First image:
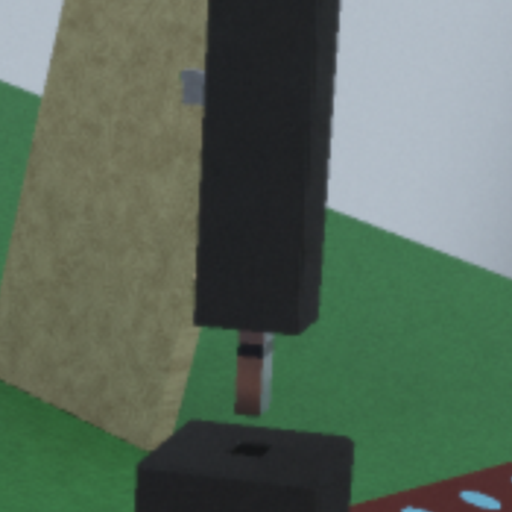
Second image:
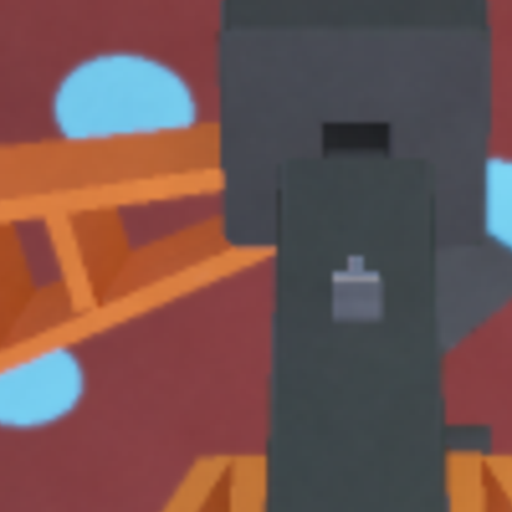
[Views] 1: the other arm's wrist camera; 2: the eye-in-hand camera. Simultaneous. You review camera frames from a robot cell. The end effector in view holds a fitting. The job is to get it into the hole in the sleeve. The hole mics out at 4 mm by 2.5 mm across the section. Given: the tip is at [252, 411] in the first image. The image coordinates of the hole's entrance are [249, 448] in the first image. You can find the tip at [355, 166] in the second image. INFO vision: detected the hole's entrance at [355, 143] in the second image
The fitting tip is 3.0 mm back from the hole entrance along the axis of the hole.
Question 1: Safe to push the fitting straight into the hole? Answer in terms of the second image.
Yes. It's lined up and straight, so guide it straight in.
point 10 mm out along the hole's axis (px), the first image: [257, 322]
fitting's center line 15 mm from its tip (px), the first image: [263, 217]
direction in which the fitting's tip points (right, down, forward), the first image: [-0.05, 0.94, 0.34]
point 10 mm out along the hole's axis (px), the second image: [355, 222]
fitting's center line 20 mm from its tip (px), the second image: [356, 338]
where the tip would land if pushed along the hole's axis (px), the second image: [355, 143]
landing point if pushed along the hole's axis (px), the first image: [249, 448]
